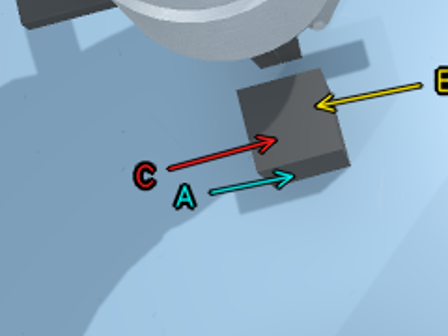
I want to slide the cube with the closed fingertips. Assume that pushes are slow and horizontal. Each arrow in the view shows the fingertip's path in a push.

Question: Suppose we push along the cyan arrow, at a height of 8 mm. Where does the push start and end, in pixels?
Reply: From [211, 192] to [291, 176]

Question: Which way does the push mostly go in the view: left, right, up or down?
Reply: right

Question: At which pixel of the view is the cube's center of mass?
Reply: [296, 129]

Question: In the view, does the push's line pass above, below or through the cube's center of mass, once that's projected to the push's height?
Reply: Below it

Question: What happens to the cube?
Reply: It slides, and turns counterclockwise by about 35° (seen from above).
